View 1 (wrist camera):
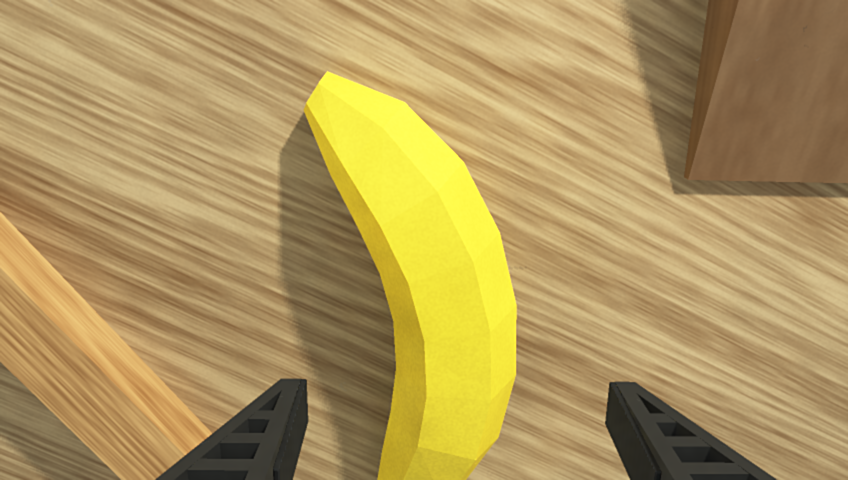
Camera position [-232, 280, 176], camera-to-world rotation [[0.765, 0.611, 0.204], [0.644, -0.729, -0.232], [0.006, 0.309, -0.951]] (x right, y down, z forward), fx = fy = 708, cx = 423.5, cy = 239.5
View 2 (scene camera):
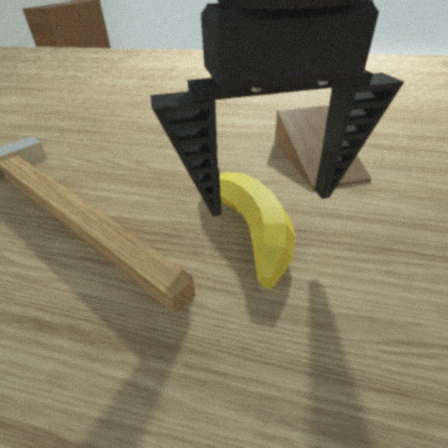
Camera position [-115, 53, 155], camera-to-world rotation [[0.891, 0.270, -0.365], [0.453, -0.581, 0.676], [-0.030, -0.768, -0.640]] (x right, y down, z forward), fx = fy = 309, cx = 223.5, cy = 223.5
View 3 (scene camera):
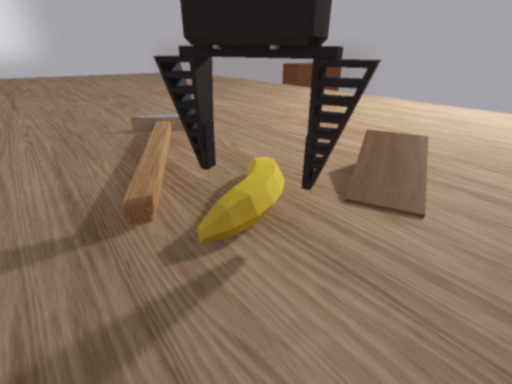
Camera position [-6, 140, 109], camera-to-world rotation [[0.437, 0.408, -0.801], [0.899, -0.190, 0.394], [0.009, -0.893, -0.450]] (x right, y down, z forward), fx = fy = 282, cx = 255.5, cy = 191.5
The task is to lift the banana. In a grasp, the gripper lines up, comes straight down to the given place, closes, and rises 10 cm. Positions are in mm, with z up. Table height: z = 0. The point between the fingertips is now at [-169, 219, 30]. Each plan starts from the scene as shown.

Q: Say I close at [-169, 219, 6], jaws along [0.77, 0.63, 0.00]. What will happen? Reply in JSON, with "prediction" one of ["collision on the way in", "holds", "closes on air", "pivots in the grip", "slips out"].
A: {"prediction": "holds"}

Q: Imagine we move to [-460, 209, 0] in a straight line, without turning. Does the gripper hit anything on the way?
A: Yes
